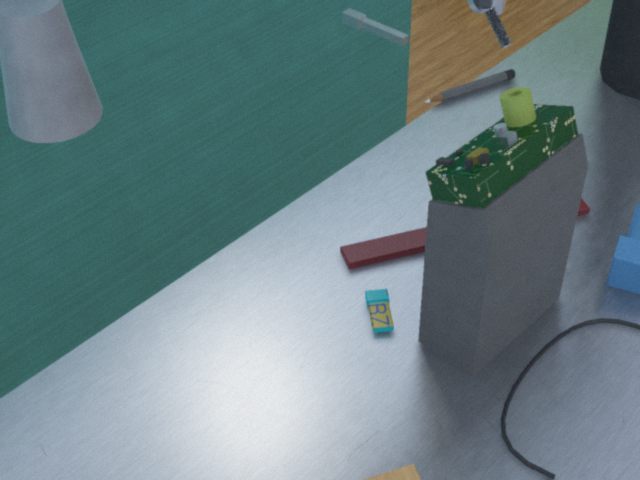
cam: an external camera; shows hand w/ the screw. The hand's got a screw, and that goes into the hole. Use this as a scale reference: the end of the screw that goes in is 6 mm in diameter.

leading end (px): (506, 45)
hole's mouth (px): (514, 93)
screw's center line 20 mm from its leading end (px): (489, 10)
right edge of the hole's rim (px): (521, 91)
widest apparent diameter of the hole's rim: 13 px
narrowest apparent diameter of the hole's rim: 4 px
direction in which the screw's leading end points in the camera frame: [0.49, 0.84, 0.24]
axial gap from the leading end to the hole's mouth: 26.7 mm
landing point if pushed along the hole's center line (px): (516, 93)
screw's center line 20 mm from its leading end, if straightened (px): (499, 7)
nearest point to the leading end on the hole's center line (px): (504, 45)
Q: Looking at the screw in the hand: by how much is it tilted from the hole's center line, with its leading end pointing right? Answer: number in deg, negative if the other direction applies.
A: +14
